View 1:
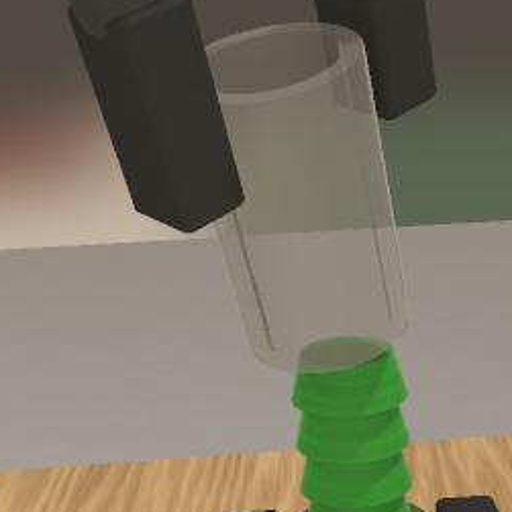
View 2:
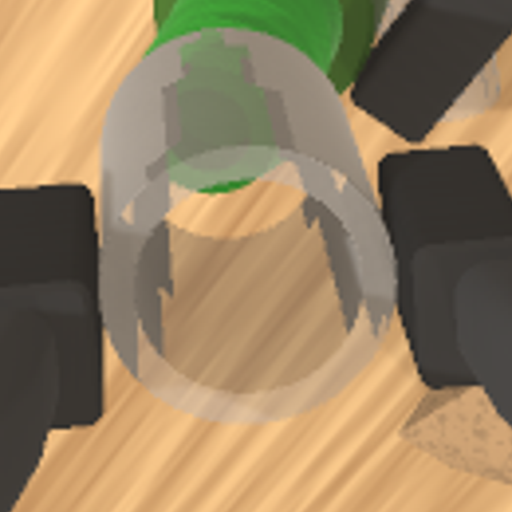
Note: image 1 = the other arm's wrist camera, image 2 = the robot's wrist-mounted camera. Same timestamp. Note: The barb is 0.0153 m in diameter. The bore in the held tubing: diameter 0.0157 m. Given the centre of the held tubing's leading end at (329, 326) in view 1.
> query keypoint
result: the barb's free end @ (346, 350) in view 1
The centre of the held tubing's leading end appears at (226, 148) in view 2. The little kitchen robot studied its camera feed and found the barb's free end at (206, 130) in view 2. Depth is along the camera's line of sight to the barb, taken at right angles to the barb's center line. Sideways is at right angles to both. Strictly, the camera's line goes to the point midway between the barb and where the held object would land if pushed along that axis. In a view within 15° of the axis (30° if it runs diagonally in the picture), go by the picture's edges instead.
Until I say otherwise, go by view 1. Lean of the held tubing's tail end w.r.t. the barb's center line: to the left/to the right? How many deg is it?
Left, 7°

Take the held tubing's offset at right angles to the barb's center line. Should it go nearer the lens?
No

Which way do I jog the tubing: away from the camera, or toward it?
away

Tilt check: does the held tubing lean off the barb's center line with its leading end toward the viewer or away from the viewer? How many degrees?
Away, 15°

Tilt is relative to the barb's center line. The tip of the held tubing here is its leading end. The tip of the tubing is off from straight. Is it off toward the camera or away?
away
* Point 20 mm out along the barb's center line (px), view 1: (334, 186)
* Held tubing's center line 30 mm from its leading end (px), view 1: (272, 81)
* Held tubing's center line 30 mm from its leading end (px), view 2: (247, 277)
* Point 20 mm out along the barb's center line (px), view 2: (151, 240)
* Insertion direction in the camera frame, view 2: [0.13, -0.47, 0.87]
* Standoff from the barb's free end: 3.8 mm
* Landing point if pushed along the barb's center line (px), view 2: (235, 129)
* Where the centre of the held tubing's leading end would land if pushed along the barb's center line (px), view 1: (331, 355)

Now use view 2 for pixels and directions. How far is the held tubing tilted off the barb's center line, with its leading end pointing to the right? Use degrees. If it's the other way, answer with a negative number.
-10

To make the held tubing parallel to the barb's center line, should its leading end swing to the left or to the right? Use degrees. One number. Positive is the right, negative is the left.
10
